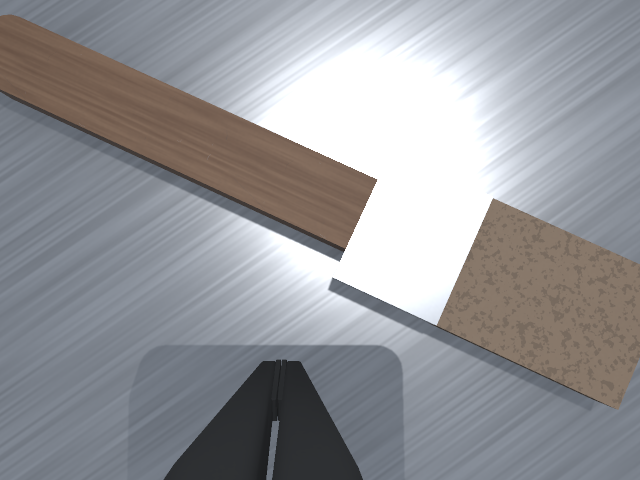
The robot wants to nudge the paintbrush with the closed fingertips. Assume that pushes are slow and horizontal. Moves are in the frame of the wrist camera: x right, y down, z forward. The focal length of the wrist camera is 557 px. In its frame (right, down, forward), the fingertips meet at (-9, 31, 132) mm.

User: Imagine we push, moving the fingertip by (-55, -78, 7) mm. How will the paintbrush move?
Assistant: It slides, and turns clockwise by about 10° (seen from above).
